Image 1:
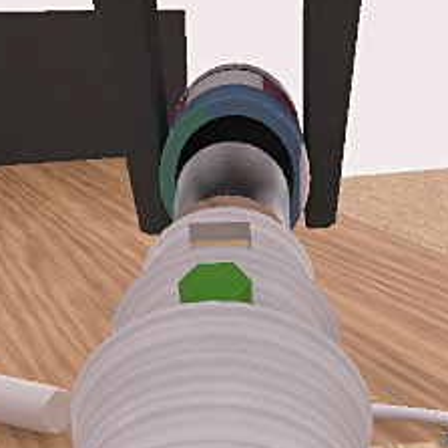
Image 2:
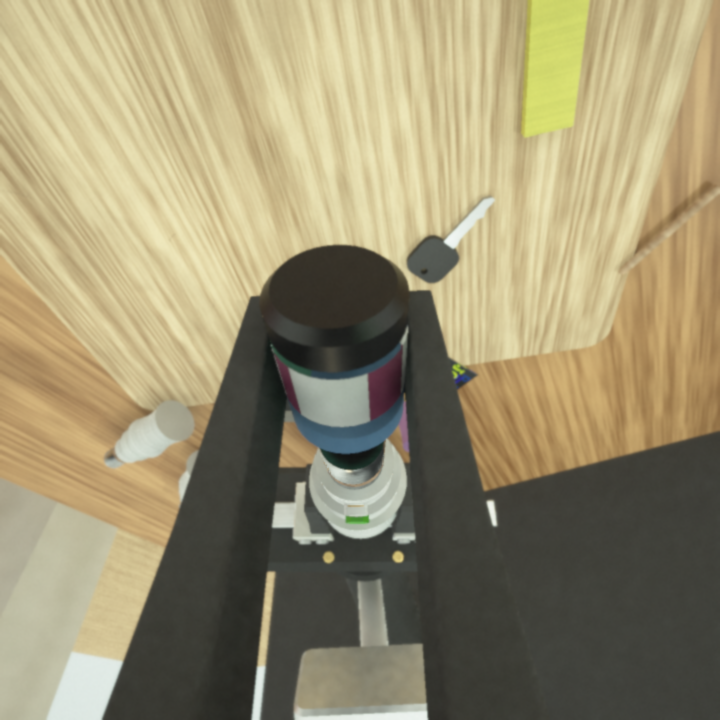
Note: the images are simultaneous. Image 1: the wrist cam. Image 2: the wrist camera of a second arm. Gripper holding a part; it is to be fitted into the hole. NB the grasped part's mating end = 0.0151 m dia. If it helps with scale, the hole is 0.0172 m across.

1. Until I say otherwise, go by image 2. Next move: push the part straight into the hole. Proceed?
No. Swing the part's back end 14° toward the viewer, pivoting on its tip. Move the part 1 mm away from the viewer. Then guide it straight in.
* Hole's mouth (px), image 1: (234, 181)
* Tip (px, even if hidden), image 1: (232, 196)
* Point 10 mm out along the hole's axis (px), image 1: (233, 201)
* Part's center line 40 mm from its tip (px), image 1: (223, 395)
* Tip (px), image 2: (351, 436)
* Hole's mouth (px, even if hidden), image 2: (348, 404)
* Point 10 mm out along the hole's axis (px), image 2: (351, 430)
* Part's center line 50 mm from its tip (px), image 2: (358, 481)
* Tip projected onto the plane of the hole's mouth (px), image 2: (347, 408)
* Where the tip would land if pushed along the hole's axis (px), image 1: (233, 175)
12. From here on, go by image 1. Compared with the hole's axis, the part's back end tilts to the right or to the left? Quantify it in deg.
Left, 1°
